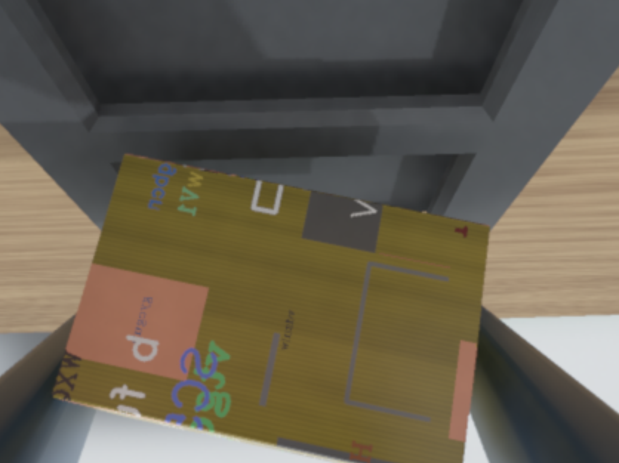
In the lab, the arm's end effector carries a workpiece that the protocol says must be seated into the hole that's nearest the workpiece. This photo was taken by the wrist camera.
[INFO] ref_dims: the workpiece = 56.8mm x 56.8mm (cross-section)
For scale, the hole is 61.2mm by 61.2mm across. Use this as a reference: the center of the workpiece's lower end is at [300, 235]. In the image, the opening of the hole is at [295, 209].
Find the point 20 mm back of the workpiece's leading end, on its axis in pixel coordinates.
[278, 344]

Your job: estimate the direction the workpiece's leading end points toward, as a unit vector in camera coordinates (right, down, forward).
[0.20, -0.91, 0.37]

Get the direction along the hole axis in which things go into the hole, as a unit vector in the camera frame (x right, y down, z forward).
[-0.01, -0.92, 0.38]

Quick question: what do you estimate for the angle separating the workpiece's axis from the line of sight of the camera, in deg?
75

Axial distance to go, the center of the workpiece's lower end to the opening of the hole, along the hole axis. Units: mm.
11 mm

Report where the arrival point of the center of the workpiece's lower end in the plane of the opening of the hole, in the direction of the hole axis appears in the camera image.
[299, 177]

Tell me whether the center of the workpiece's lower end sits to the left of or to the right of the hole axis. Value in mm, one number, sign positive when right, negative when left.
1

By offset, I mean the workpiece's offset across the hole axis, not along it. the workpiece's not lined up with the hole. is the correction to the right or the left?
to the left

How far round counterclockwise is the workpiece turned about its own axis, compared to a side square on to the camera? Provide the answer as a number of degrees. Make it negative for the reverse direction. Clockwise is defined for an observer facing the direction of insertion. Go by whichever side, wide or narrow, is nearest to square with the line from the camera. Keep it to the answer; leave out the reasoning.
2

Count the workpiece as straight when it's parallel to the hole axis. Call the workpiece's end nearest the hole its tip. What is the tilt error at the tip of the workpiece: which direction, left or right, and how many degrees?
Right, 12°

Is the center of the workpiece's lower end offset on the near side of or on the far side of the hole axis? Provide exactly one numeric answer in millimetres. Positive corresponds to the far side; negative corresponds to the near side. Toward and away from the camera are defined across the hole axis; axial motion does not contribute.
-22

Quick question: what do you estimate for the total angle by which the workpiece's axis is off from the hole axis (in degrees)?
13
